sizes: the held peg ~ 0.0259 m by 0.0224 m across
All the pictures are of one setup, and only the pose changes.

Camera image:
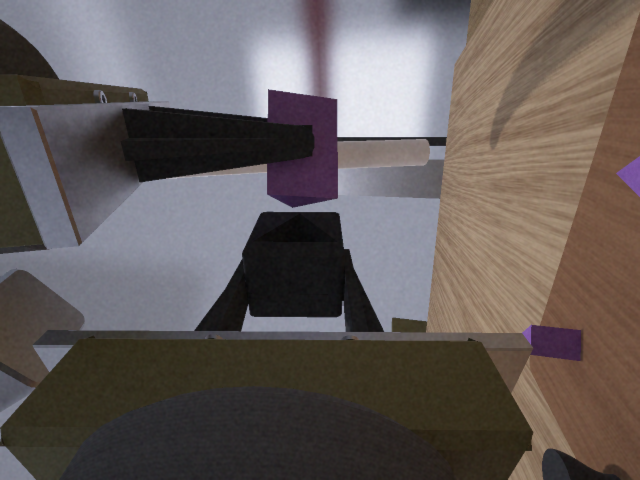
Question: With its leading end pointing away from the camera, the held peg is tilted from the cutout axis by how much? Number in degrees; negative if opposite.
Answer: -32

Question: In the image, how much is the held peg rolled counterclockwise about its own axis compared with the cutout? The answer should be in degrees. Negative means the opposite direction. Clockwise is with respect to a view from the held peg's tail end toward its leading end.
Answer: 16

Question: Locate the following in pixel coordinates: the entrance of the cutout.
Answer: (296, 231)

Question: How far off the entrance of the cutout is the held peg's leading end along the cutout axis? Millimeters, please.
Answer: 12.8 mm

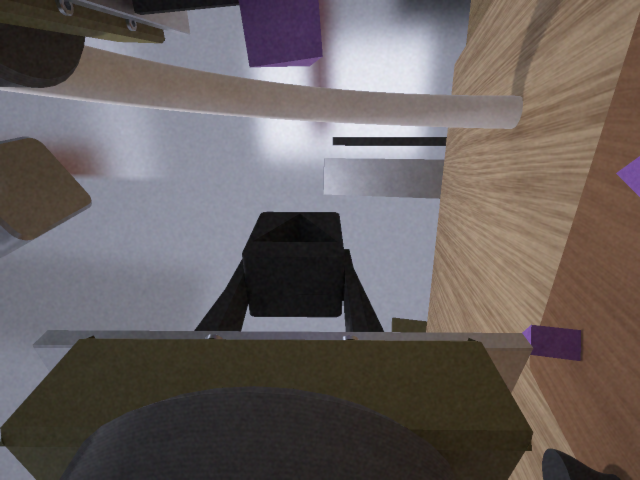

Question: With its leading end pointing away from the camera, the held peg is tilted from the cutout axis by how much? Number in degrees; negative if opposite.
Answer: -3

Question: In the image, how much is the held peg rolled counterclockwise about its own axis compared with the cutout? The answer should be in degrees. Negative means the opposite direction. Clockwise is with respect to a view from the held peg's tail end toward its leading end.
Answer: -19

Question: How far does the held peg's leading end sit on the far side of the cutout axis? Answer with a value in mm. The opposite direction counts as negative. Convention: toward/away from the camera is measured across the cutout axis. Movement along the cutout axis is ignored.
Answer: 9.7

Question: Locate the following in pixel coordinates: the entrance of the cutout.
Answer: (296, 231)

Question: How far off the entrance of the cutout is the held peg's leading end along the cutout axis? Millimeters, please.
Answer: 58.4 mm
